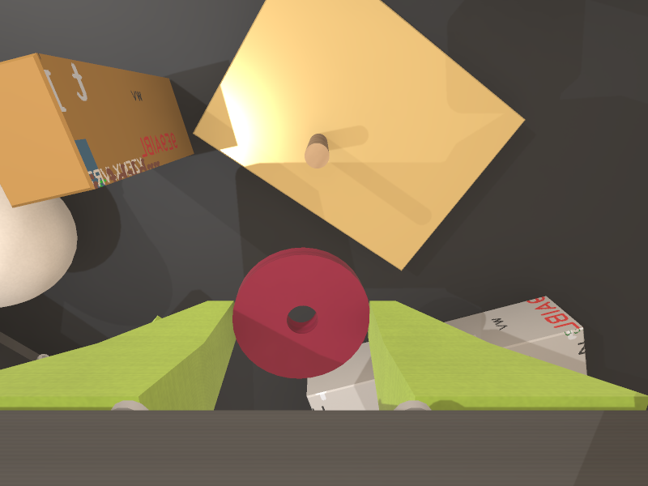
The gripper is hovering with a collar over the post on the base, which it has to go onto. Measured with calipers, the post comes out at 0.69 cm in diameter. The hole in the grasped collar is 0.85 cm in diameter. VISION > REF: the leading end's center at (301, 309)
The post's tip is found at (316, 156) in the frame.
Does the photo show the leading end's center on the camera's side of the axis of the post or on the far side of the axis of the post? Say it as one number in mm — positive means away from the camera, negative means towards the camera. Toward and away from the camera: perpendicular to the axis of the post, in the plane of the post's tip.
+41.8
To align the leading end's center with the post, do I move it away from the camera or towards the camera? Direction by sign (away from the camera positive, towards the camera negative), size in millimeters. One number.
-41.8
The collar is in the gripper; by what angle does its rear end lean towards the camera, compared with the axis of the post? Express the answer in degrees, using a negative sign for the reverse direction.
+4
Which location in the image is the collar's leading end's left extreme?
(235, 305)
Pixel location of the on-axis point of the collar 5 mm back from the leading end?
(302, 317)
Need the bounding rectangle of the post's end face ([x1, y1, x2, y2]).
[304, 143, 329, 168]
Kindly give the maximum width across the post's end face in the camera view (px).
25
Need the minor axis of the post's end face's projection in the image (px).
25
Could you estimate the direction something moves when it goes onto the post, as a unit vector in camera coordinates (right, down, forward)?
[-0.01, -0.34, 0.94]
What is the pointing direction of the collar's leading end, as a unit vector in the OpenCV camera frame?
[-0.10, -0.29, 0.95]
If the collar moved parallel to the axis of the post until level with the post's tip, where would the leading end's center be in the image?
(303, 290)
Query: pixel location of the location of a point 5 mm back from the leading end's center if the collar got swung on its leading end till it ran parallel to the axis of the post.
(300, 318)
